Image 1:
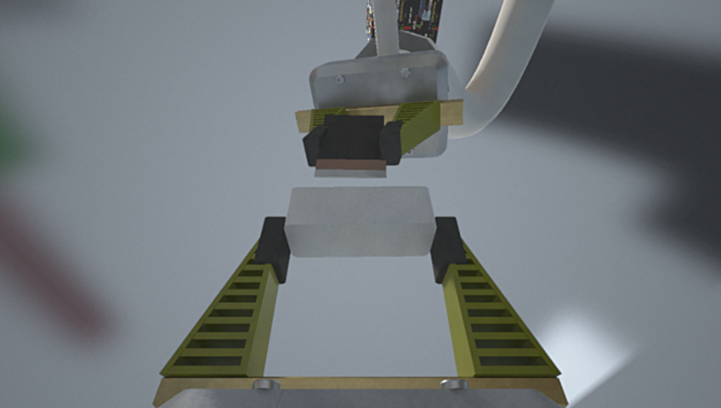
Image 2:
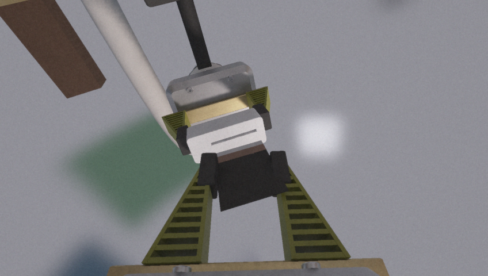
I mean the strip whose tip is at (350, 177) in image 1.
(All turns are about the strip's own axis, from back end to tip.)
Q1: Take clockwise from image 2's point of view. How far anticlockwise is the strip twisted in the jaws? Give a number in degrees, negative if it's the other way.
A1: 11
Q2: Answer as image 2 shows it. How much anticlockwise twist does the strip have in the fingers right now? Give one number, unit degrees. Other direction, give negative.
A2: 11
